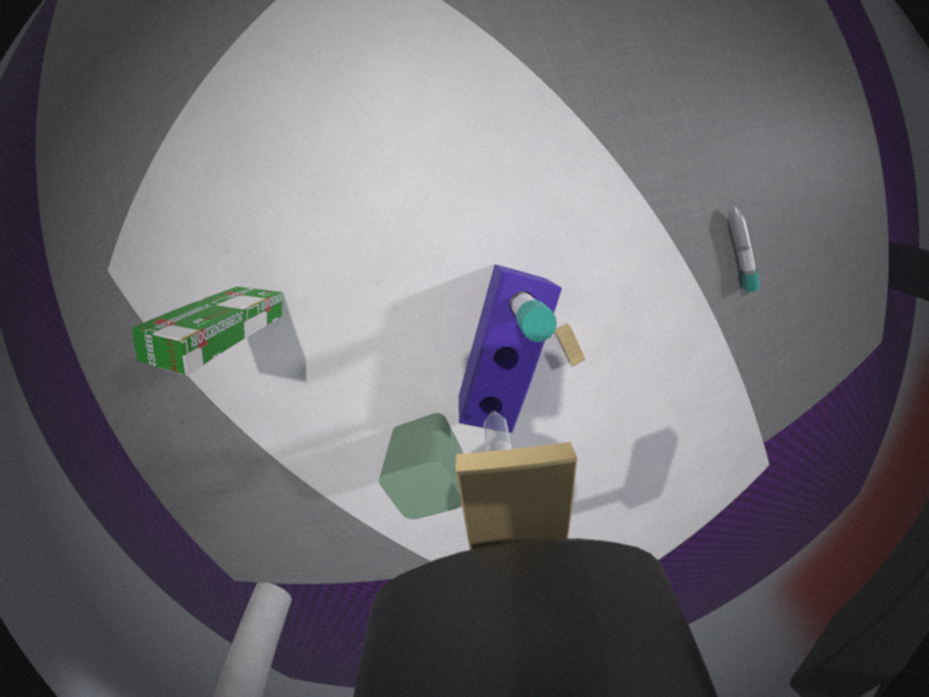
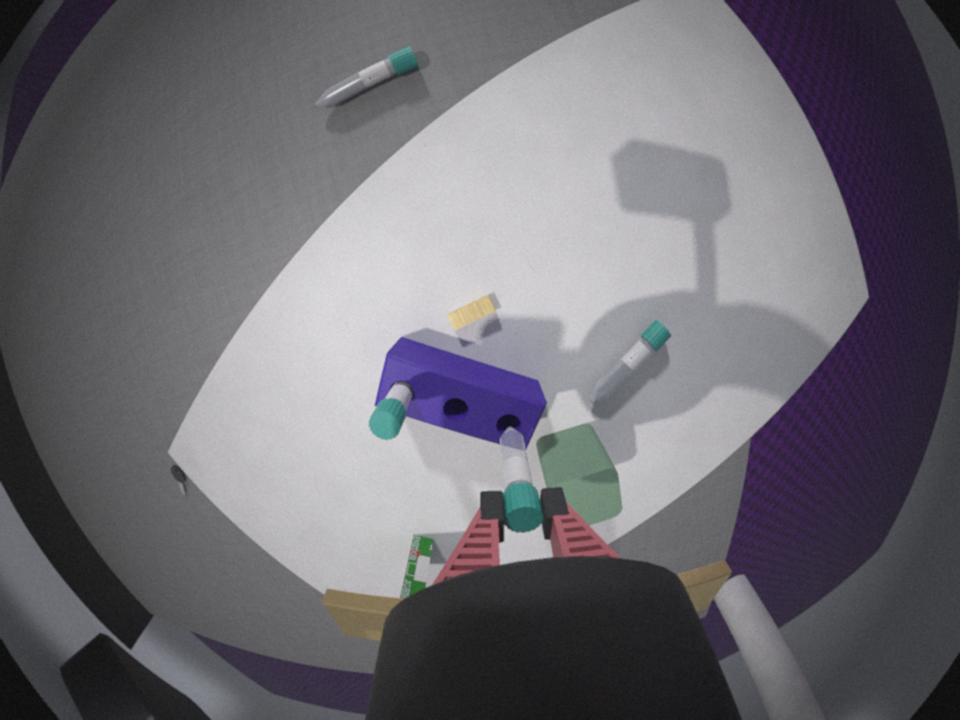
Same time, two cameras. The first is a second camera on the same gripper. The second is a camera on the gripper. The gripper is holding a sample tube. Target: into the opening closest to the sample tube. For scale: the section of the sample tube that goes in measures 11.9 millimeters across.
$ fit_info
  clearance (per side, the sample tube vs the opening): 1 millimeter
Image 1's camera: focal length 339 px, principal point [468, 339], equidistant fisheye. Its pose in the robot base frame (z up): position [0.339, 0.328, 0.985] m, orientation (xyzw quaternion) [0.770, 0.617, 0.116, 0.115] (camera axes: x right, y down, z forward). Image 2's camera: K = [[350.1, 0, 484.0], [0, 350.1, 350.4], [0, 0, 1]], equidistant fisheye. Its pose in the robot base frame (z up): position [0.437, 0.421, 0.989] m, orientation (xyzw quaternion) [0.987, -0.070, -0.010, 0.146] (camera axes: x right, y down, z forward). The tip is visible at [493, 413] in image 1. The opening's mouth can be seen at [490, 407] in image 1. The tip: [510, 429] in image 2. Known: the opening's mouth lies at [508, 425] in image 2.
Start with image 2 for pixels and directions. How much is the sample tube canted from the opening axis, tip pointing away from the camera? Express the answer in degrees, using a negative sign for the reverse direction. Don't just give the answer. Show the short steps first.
Tip at [510, 429]
50 mm back along its center line: [519, 491]
If it were straight, that would be at [517, 488]
The difference has a component of 2.6 px further from the camera
At about 1.81 px/mm, that's 2.6 / 1.81 = 1.4 mm
Its tail end leans asin(1.4 / 50) = 2° that way, so its tip points nearer to the camera
=> -2
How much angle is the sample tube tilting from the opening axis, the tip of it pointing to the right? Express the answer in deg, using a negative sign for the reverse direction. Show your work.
Tip at [510, 429]
50 mm back along its center line: [519, 491]
If it were straight, that would be at [517, 488]
The difference has a component of 1.3 px to the right
At about 2.43 px/mm, that's 1.3 / 2.43 = 0.5 mm
Its tail end leans asin(0.5 / 50) = 1° that way, so its tip points to the left
=> -1
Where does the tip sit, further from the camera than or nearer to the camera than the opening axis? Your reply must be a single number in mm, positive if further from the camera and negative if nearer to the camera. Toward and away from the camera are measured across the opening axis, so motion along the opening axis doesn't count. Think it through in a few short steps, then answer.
Image 2: tip at [510, 429], opening at [508, 425]
Image 1: tip at [493, 413], opening at [490, 407]
Let g be the gap along the axis, d the offset away from image 2's camera, and s the offset to the right in image 2
s ≈ 0.4 mm
In image 2 it looks 2.4 mm out along the axis: 0.49 g + 0.87 d = 2.4
In image 1 it looks 1.0 mm across the axis (right is positive): -1.0 d + 0.03 s = 1.0
Solving: g = 6.7 mm, d = -1.0 mm
=> -1.0
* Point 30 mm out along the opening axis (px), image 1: [496, 437]
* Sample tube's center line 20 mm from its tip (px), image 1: [496, 434]
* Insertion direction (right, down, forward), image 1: [-0.04, -0.32, 0.95]
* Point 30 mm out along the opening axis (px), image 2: [512, 455]
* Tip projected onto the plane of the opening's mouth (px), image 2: [509, 423]
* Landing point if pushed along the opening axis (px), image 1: [492, 407]
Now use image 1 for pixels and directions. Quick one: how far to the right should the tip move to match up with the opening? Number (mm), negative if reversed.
-1.0
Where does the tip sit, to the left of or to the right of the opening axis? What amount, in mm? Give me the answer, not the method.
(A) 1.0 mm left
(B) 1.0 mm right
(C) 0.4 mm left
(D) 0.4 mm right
B
